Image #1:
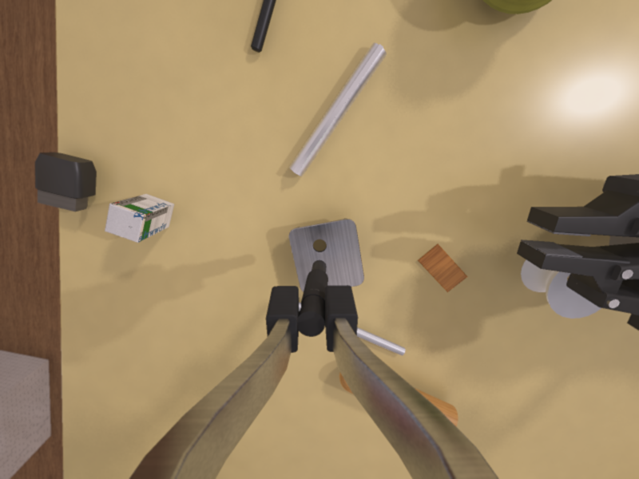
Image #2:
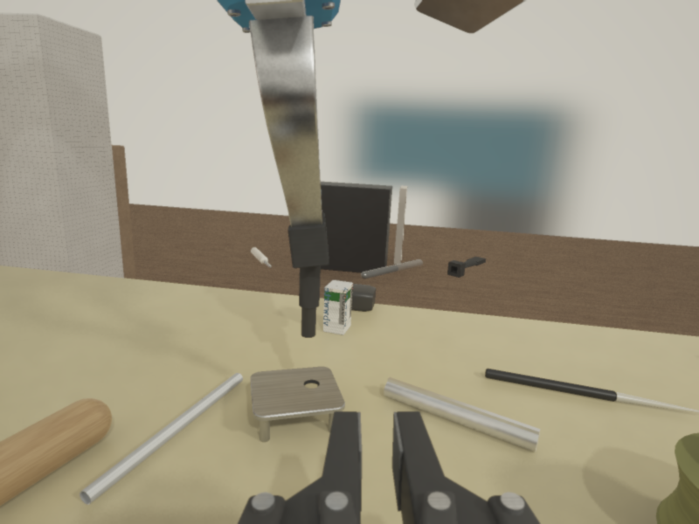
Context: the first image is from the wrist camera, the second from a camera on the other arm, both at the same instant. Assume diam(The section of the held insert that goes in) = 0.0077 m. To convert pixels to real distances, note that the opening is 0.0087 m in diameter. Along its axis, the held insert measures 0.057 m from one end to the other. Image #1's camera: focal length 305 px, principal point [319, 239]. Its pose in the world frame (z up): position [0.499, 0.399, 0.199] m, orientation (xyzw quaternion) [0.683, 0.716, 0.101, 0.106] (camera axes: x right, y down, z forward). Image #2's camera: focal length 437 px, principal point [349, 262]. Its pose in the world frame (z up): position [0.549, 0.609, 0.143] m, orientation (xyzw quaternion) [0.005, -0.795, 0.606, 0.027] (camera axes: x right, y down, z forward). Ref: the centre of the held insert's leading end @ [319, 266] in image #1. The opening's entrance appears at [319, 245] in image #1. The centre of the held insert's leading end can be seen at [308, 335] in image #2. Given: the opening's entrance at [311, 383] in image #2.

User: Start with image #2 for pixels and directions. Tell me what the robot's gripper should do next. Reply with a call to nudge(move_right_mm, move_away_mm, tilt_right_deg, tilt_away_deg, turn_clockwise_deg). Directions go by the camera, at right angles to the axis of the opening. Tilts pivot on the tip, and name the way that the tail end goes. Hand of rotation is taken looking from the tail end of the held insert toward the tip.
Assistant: nudge(2.5, 0.3, 0, -2, 0)
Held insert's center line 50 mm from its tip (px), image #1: [311, 314]
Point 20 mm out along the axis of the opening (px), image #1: [319, 256]
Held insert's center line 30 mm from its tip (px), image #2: [309, 279]
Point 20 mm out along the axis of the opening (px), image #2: [312, 350]
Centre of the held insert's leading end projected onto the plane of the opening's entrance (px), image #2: [307, 384]
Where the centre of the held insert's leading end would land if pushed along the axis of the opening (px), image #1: [320, 249]
